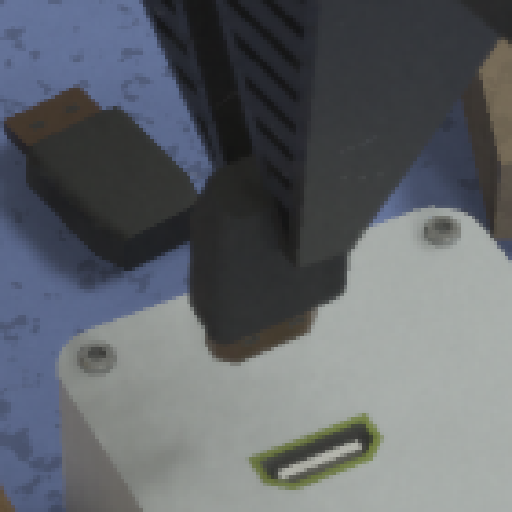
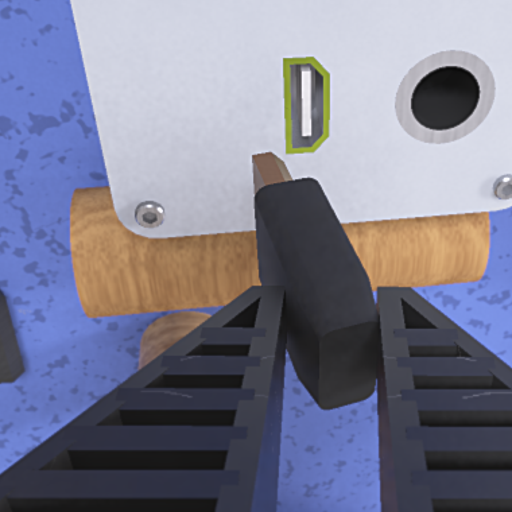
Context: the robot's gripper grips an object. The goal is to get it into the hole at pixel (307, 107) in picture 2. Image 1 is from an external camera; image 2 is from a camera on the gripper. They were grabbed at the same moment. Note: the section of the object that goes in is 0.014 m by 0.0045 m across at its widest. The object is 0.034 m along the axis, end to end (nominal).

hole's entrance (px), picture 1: [320, 455]
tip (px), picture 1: [264, 335]
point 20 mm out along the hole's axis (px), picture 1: [325, 345]
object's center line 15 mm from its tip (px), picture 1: [269, 267]
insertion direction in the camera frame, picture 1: [0.01, 0.69, 0.72]
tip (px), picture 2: [269, 191]
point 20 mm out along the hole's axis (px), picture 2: [325, 178]
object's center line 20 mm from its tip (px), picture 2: [312, 286]
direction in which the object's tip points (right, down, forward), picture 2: [-0.34, -0.67, 0.66]
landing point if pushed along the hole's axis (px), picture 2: [259, 132]
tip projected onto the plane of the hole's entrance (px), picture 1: [262, 425]
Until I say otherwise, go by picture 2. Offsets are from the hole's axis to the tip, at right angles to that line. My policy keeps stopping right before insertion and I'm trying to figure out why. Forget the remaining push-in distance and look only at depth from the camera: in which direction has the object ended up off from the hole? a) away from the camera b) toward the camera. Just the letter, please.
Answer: a
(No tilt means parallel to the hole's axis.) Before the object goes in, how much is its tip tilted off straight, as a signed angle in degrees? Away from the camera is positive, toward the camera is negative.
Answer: -5°
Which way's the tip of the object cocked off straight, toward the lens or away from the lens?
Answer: Toward
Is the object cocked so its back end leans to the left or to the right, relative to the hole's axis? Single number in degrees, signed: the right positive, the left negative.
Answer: +10
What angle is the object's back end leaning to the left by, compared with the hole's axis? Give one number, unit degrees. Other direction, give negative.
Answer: -10
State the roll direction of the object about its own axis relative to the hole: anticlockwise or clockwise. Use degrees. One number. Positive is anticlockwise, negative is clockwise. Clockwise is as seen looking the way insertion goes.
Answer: 0
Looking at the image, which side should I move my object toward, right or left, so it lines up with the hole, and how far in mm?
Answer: Right, 8 mm
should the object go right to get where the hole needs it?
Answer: yes
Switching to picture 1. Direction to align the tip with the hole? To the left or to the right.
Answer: right
